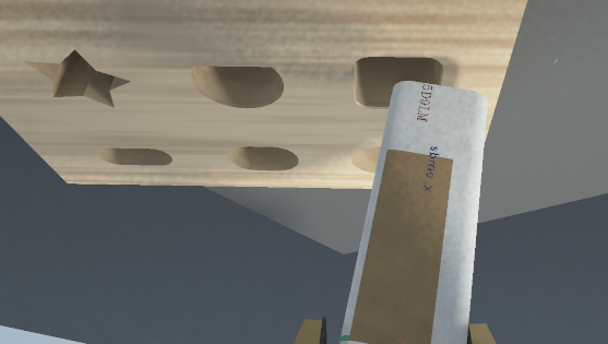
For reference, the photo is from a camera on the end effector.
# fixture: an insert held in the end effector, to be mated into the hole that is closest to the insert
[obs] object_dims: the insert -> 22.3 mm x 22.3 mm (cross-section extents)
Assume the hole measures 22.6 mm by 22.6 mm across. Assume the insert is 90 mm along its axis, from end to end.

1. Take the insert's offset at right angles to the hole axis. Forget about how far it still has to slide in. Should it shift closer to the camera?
No

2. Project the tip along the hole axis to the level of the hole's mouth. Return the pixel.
[434, 69]

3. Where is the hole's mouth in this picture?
[396, 84]

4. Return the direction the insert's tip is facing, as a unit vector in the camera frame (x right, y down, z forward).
[0.19, -0.79, 0.58]

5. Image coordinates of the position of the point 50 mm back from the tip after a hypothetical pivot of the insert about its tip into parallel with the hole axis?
[449, 331]

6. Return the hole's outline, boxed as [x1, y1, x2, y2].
[353, 57, 443, 108]

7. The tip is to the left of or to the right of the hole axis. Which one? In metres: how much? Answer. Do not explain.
right, 0.0100 m

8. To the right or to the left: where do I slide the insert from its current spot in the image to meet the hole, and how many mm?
To the left, 10.0 mm

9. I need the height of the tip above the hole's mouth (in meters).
0.0132 m

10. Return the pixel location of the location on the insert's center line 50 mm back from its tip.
[404, 327]

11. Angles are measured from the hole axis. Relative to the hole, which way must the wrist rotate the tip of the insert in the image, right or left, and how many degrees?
Left, 10 degrees

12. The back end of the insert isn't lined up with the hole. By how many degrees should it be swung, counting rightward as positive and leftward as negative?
+10°

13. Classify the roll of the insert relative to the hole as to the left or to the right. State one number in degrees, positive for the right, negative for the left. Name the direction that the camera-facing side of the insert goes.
1

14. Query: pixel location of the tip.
[437, 112]

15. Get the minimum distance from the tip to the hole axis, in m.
0.0118 m
